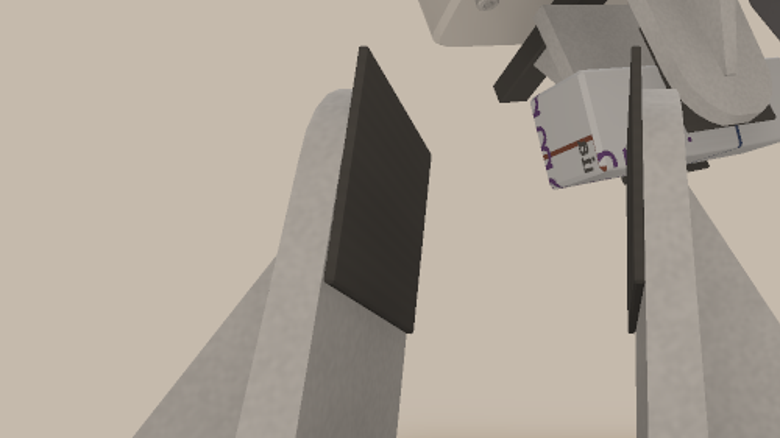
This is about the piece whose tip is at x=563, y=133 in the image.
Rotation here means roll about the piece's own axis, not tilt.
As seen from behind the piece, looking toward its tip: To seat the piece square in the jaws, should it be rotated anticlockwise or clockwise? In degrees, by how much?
clockwise, 14.8°
